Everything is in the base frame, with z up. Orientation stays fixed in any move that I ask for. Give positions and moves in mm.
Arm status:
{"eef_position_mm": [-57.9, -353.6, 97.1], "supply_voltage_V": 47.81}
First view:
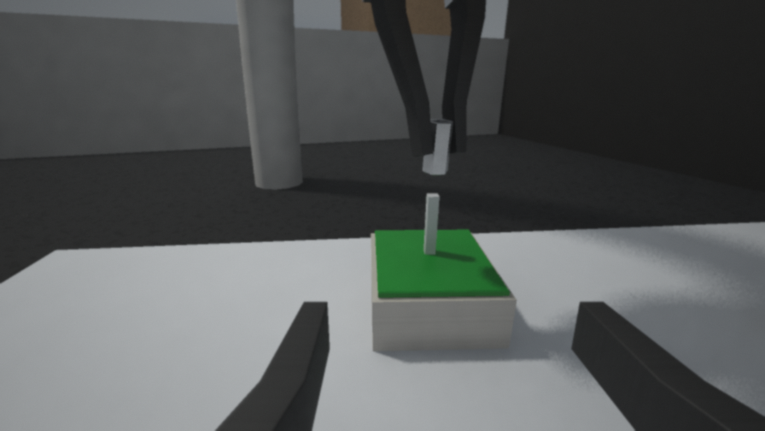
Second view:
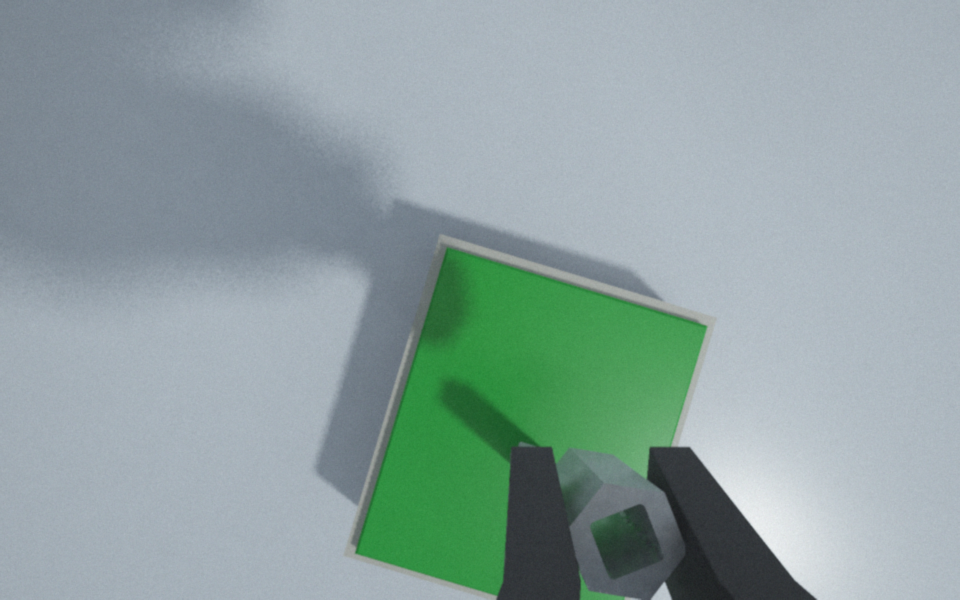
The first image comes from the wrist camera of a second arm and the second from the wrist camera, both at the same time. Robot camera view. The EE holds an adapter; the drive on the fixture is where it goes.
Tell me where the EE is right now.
[-57.9, -353.6, 97.1]
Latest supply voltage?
47.81 V
